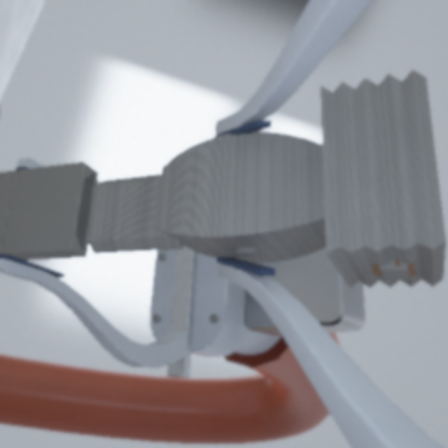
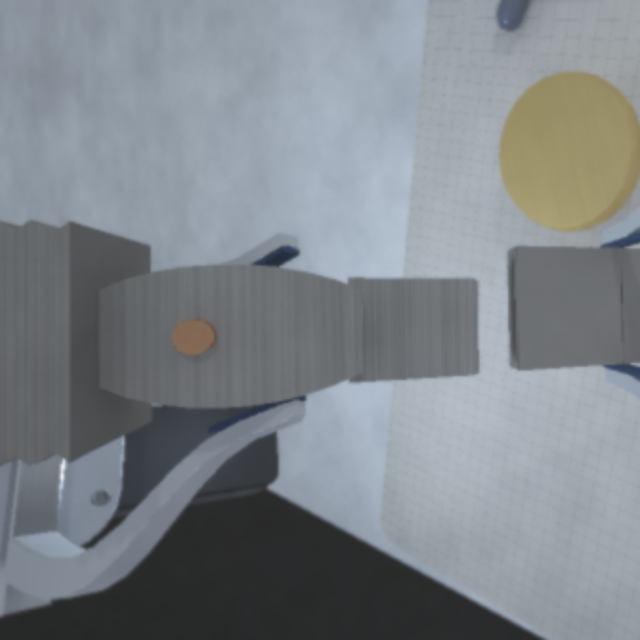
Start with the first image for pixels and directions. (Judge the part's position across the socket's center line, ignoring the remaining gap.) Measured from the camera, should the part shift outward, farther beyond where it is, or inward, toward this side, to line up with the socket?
Outward

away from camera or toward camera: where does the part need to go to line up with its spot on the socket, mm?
away from camera, 7 mm

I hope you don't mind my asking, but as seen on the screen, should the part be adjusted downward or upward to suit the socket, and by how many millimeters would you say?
Upward, 2 mm

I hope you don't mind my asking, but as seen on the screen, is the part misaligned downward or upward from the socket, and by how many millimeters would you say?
Downward, 2 mm
